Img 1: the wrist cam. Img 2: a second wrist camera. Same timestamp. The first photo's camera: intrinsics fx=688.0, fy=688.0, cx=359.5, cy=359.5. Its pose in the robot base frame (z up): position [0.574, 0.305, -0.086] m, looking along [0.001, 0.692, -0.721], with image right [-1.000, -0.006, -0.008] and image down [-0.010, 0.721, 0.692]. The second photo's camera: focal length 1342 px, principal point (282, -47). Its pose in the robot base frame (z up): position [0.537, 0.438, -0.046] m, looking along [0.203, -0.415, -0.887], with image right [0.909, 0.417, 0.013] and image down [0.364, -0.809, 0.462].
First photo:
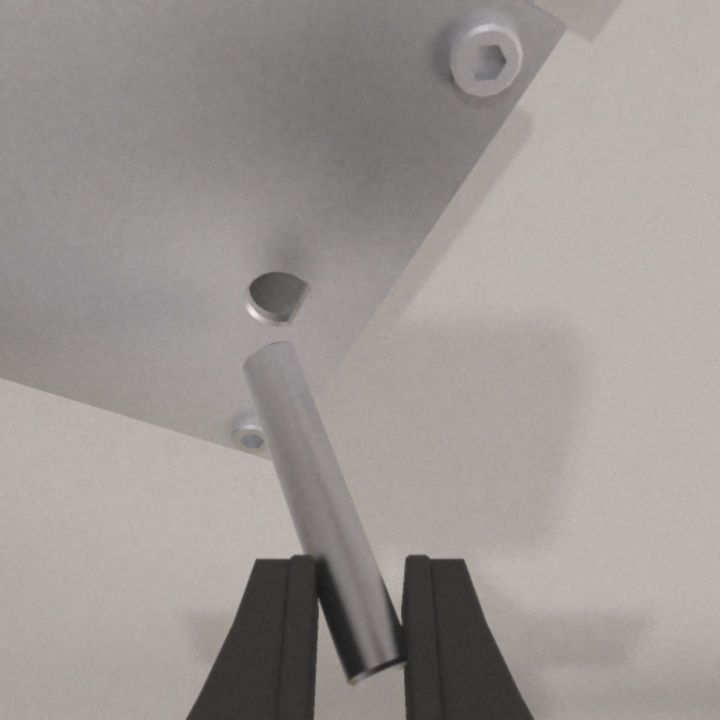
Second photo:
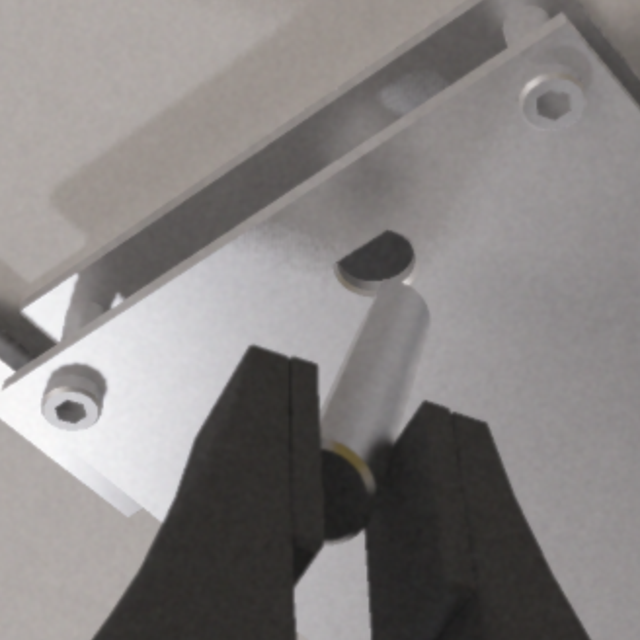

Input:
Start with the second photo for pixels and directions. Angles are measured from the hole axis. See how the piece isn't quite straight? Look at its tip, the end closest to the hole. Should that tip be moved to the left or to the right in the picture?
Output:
Left
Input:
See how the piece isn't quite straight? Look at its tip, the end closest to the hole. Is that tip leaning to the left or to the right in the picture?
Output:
Right
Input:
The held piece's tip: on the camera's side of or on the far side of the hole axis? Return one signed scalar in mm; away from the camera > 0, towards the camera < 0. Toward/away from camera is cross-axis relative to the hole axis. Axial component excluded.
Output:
-1.2
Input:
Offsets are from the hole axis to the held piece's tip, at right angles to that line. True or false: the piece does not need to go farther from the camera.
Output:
False
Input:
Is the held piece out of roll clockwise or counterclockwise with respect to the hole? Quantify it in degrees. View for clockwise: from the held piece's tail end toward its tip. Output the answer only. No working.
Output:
Counterclockwise, 27 degrees
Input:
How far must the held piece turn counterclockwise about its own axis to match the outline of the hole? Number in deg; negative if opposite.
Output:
-27
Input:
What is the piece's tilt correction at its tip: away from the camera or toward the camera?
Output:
The tip needs 24° toward the camera.
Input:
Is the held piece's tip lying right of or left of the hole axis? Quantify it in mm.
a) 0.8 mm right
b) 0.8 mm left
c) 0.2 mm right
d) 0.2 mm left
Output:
a
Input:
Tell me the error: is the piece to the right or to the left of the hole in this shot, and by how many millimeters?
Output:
To the right, 0.8 millimeters
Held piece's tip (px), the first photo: (273, 359)
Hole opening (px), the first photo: (279, 299)
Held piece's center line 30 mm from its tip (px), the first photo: (365, 610)
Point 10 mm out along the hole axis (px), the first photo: (271, 354)
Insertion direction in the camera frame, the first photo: [0.01, -0.69, 0.72]
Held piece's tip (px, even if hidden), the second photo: (390, 317)
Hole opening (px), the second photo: (376, 263)
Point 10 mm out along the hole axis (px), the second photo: (384, 333)
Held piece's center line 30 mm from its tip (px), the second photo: (334, 457)
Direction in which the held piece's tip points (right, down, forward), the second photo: [0.21, -0.08, 0.97]
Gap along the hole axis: 9.2 mm
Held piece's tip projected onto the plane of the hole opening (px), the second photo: (383, 253)
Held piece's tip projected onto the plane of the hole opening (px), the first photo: (280, 308)
